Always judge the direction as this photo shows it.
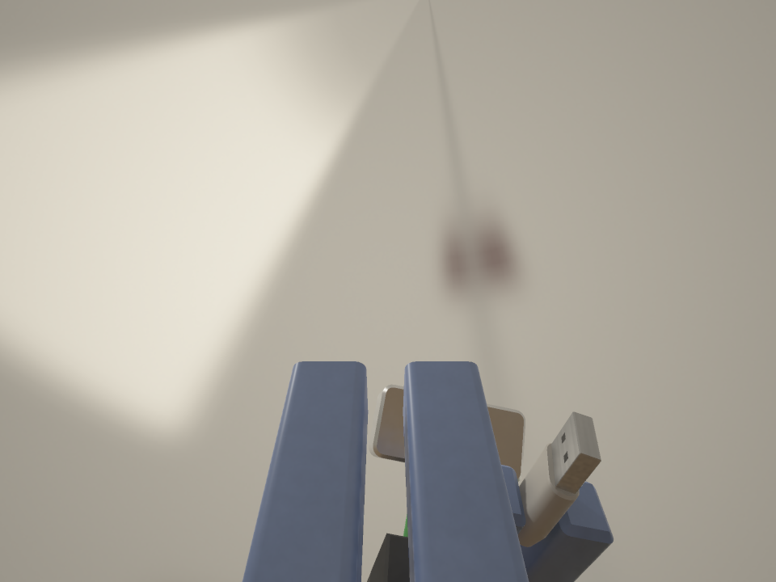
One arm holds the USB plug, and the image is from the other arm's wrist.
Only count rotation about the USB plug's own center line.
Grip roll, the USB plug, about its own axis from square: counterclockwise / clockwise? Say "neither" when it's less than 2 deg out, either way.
Clockwise
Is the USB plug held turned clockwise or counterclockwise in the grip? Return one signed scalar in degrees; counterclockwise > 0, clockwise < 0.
-11
